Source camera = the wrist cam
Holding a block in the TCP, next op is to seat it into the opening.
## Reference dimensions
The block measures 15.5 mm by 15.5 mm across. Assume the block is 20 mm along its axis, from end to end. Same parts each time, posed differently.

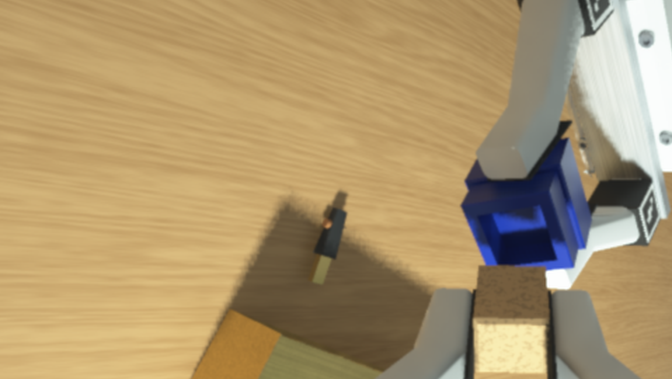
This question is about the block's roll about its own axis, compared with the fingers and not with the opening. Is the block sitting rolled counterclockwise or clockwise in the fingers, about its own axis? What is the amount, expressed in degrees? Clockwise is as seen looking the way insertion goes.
0°
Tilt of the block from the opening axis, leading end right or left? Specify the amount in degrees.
Left, 11°

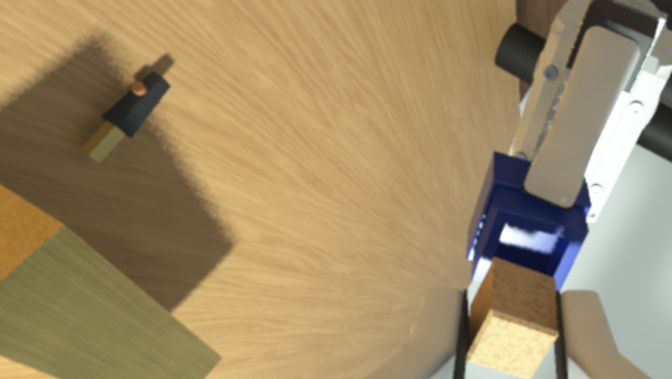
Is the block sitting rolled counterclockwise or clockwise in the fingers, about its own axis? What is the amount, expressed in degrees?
Clockwise, 22°
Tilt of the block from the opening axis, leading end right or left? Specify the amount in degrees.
Right, 1°

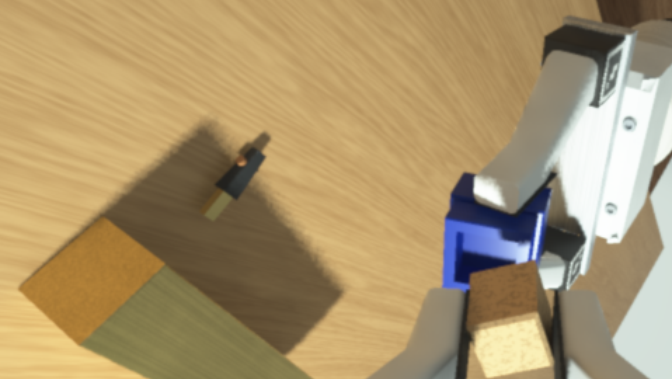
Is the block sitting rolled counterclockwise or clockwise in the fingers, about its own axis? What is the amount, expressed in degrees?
Counterclockwise, 16°
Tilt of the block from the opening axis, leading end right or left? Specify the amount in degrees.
Left, 10°

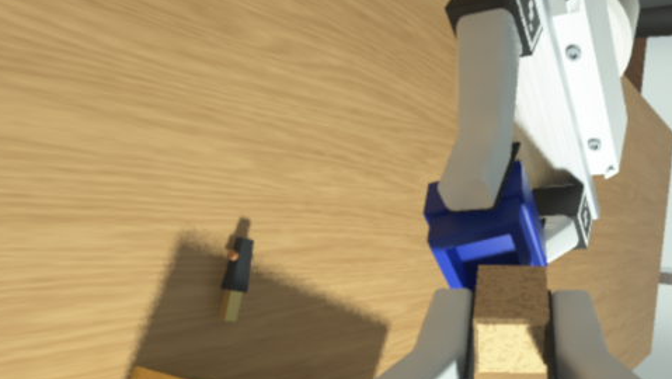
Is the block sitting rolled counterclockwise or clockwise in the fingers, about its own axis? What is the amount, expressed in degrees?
0°
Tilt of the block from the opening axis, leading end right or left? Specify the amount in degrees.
Right, 1°

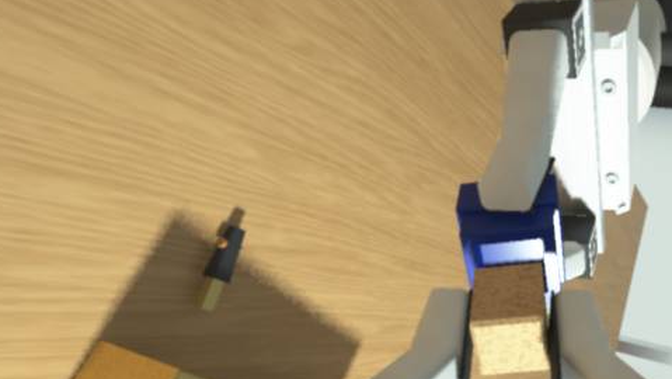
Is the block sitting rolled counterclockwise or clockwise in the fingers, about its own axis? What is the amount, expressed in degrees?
Counterclockwise, 8°
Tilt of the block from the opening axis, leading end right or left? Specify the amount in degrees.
0°
